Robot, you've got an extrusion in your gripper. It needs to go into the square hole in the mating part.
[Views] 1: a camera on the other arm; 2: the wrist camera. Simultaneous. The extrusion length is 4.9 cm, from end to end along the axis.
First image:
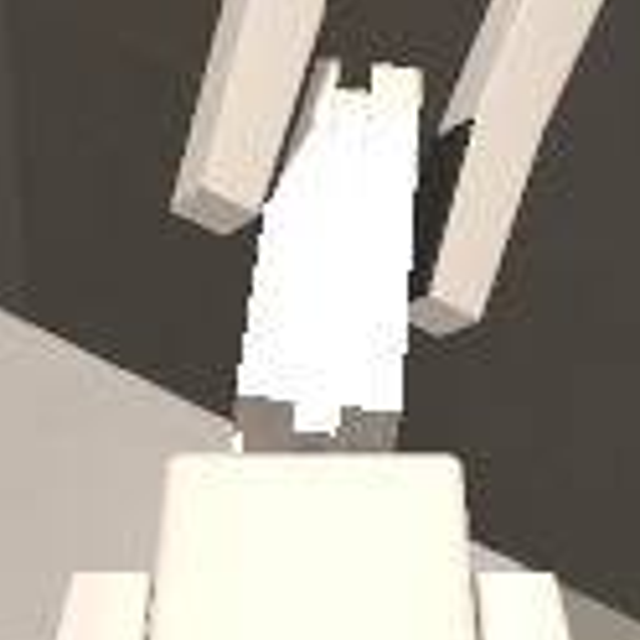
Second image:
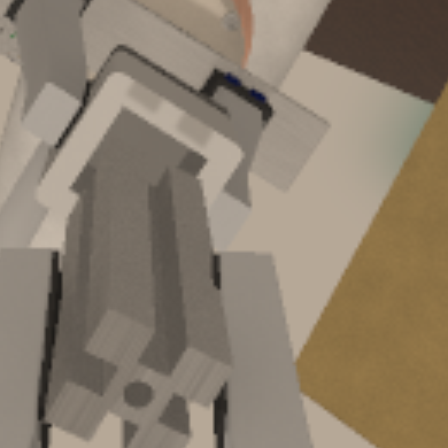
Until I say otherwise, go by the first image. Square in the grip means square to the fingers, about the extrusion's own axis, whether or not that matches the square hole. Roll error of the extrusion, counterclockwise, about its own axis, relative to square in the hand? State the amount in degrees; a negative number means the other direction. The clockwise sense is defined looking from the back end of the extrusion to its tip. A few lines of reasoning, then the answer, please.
Across its tip, its midline runs from (233, 444) to (391, 462)
Square in the fingers, that would run from (243, 422) to (379, 483)
So it's rolled about 27° clockwise
Answer: -27

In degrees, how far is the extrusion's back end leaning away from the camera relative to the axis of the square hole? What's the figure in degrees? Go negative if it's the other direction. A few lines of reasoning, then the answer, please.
Tip at (312, 453)
30 mm back along its center line: (337, 229)
If it were straight, that would be at (314, 248)
The difference has a component of 20.8 px toward the camera
At about 7.21 px/mm, that's 20.8 / 7.21 = 2.9 mm
Its back end leans asin(2.9 / 30) = 6° that way, so its tip points away from the camera
Answer: -6

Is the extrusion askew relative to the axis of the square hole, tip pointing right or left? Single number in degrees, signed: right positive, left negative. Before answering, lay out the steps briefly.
Tip at (312, 453)
30 mm back along its center line: (337, 229)
If it were straight, that would be at (314, 248)
The difference has a component of 22.9 px right
At about 9.21 px/mm, that's 22.9 / 9.21 = 2.5 mm
Its back end leans asin(2.5 / 30) = 5° that way, so its tip points left
Answer: -5

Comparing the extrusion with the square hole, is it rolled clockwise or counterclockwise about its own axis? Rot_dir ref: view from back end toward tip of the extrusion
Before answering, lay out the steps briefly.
Across its tip, its midline runs from (233, 444) to (391, 462)
Matched to the square hole, that would run from (233, 448) to (392, 458)
So it's rolled about 4° counterclockwise
Answer: counterclockwise

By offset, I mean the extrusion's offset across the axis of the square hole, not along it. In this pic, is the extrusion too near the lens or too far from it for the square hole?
Too near

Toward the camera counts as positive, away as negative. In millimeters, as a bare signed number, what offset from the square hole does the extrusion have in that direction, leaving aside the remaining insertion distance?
0.9

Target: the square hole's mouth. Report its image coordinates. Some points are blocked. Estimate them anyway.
(314, 554)

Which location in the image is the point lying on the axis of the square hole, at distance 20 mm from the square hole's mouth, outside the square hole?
(315, 394)

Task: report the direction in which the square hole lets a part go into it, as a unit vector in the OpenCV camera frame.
[0.00, 0.59, -0.81]

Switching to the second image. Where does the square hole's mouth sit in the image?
(138, 174)

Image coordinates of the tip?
(133, 199)

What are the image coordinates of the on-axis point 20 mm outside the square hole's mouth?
(137, 213)

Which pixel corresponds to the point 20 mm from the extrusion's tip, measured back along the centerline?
(135, 262)

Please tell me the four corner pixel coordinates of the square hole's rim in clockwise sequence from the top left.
(123, 105), (208, 159), (154, 242), (69, 189)

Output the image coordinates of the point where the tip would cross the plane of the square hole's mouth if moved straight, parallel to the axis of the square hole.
(134, 178)

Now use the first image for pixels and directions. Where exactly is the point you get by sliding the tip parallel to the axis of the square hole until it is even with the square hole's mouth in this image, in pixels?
(312, 547)

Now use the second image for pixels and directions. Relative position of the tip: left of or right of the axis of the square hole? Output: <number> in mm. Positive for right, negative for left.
-0.6
